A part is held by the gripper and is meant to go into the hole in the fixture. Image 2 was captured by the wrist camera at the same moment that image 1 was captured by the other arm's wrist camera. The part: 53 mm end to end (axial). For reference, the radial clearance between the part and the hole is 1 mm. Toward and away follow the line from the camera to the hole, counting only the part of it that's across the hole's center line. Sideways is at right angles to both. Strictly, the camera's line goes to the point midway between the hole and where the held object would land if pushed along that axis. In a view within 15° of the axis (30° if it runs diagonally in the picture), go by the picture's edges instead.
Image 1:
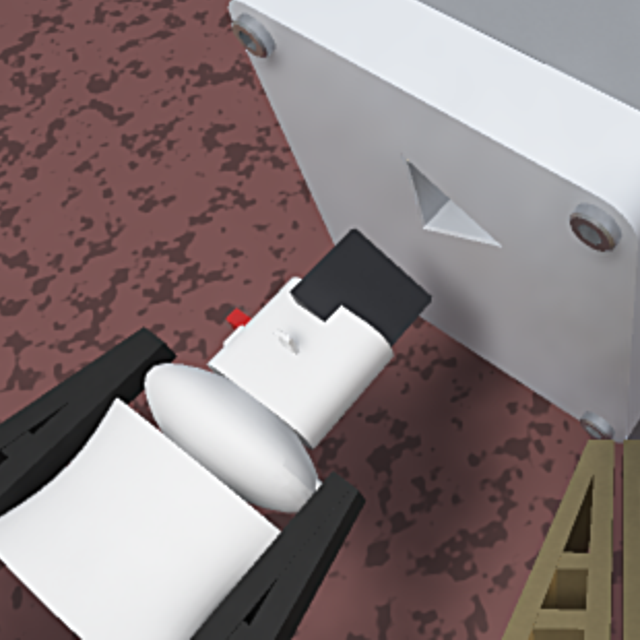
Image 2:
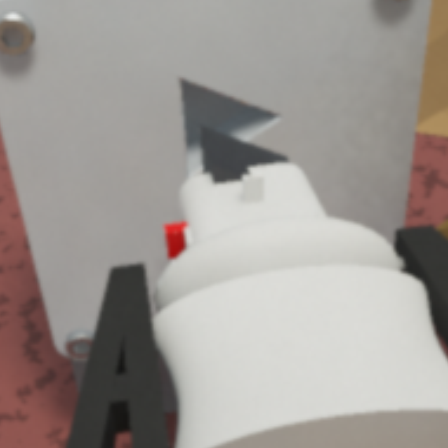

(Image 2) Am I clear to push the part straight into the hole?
Yes. It's lined up and straight, so slide it straight in.
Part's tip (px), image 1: [387, 268]
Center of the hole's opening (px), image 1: [441, 210]
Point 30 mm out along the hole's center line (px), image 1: [294, 368]
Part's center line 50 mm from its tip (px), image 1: [89, 589]
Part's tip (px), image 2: [229, 162]
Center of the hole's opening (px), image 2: [216, 126]
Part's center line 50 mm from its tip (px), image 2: [332, 439]
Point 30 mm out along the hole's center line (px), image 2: [255, 232]
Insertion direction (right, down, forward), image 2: [-0.05, -0.54, 0.84]
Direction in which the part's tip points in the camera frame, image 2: [-0.05, -0.54, 0.84]
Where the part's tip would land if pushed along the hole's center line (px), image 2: [216, 126]
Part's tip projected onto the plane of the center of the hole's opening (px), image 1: [441, 210]
